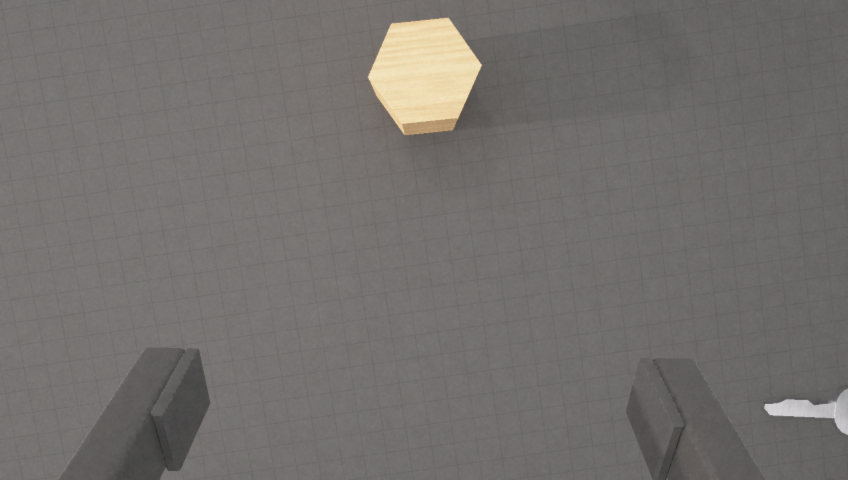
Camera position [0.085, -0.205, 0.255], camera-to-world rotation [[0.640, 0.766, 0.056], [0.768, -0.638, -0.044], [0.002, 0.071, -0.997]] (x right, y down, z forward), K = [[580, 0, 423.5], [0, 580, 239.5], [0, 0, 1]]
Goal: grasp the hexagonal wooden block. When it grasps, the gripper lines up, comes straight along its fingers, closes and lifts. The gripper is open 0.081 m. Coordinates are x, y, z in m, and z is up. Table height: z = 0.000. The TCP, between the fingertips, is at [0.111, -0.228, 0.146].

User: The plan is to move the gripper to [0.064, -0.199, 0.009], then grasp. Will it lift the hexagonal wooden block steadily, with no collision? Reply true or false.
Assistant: false

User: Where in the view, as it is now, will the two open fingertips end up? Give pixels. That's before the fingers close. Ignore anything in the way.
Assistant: [304, 149] and [498, 154]

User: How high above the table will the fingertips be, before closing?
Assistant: 0.009 m
